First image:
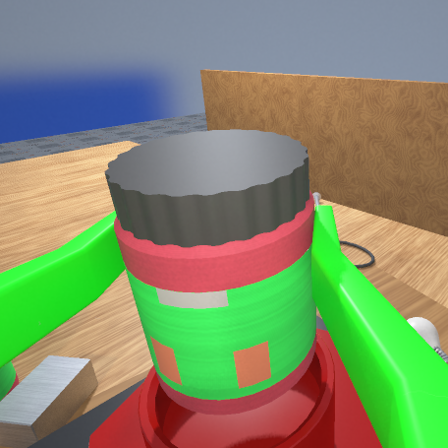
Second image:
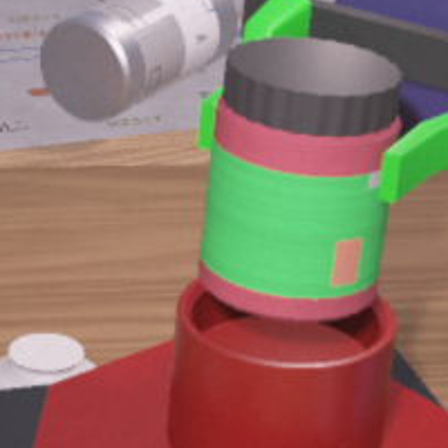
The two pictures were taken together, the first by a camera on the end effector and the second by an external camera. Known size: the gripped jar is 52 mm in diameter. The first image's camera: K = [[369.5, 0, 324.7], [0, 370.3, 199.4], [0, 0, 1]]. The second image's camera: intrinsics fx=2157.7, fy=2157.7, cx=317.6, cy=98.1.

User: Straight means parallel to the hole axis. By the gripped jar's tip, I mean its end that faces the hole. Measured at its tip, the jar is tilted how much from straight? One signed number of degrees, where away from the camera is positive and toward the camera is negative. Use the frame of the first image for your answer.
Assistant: +4°
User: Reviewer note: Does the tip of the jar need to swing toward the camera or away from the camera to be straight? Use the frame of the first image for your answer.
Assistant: The tip needs to swing 4° toward the camera.
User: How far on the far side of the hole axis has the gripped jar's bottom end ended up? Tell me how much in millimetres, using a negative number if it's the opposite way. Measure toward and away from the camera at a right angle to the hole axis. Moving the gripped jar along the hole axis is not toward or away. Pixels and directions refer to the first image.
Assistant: +2
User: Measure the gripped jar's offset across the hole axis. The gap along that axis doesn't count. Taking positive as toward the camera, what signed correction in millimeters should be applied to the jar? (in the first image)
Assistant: +2 mm
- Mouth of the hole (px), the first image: (241, 372)
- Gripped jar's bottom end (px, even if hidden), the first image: (239, 345)
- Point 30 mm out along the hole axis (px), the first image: (232, 300)
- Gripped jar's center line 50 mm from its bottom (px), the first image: (221, 215)
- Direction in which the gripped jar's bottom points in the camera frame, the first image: [0.00, 0.90, 0.44]
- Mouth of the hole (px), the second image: (286, 312)
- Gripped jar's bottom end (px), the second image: (286, 285)
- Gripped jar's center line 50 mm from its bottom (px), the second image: (307, 124)
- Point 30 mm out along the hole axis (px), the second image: (296, 220)
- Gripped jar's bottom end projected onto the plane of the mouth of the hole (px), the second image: (283, 316)
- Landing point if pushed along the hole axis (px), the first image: (242, 367)
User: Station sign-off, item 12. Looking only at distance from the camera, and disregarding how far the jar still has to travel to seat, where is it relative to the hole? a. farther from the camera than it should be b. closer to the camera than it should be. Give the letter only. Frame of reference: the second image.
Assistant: b
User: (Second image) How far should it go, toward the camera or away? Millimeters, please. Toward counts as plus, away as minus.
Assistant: -2 mm
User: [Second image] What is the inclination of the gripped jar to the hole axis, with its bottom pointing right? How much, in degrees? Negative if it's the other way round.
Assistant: -1
